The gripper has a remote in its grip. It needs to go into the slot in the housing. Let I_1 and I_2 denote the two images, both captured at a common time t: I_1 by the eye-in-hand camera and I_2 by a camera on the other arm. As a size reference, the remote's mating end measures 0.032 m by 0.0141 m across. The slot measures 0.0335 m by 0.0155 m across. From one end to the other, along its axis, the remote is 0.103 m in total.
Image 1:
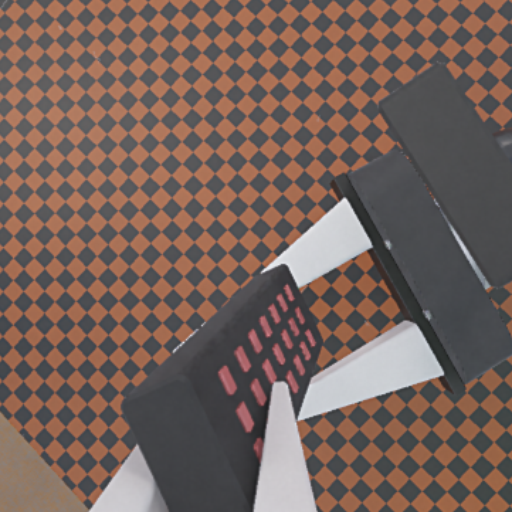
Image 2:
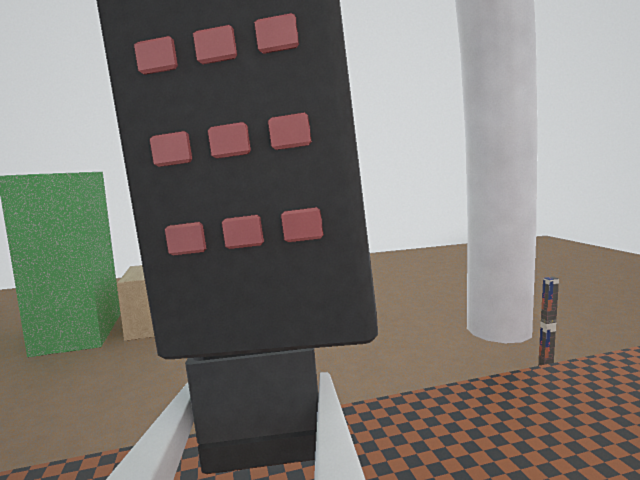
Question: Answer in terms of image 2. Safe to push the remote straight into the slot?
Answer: Not yet. Tilt the remote's tail end 5° nearer to the camera, pivoting on its tip. Turn it 11° anticlockwise, as seen from its tail end. Move the remote 4.3 mm to the left and 59.1 mm further from the camera. Then guide it straight in.
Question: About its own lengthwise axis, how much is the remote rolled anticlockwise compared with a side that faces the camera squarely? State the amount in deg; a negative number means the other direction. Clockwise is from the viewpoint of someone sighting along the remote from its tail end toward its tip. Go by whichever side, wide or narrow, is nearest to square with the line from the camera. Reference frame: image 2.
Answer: -16
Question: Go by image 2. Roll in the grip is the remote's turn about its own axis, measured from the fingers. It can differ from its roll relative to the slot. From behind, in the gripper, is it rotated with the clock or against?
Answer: against
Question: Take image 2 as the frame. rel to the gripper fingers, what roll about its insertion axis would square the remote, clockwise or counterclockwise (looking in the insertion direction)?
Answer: clockwise
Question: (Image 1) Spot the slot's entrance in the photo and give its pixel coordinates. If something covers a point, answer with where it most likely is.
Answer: [196, 404]
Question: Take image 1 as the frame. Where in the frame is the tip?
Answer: [288, 310]
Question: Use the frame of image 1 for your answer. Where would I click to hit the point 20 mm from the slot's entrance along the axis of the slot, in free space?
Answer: [181, 423]
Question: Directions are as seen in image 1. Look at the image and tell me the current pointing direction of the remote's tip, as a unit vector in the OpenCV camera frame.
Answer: [0.12, -0.05, 0.99]
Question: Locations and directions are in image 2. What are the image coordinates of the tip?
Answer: [273, 335]
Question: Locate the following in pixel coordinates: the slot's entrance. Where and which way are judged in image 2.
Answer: [252, 343]
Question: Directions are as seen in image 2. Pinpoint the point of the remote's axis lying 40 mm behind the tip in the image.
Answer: [235, 69]
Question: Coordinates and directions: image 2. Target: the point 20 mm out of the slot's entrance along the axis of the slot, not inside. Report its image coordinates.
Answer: [245, 279]
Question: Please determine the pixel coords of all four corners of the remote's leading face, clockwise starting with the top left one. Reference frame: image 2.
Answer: [160, 360], [196, 329], [372, 314], [373, 343]
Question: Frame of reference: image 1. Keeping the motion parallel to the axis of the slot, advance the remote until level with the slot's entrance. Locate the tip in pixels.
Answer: [297, 297]
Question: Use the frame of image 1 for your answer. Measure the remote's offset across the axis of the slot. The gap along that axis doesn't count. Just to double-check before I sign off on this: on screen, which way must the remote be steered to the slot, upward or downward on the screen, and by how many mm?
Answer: Downward, 43.2 mm
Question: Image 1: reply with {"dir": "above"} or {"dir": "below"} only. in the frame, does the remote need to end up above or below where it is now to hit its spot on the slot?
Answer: {"dir": "below"}
